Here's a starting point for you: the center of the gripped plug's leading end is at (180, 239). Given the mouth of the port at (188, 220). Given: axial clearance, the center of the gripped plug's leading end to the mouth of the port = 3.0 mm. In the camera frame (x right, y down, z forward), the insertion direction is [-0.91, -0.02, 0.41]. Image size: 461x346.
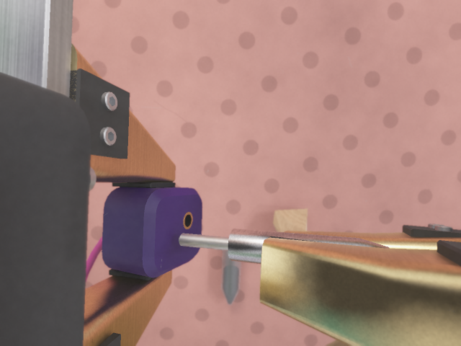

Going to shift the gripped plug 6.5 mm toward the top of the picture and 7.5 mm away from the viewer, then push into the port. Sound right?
No. Tilt the gripped plug's rear end 5 deg toward the viewer, pivoting on its tip. Then make that move, and guide it straight in.

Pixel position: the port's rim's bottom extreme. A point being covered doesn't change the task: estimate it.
(187, 226)

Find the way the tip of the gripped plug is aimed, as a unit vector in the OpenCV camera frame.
[-0.94, -0.01, 0.33]

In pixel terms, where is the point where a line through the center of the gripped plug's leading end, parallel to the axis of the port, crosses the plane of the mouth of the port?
(173, 238)

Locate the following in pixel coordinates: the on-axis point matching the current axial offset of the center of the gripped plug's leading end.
(195, 221)
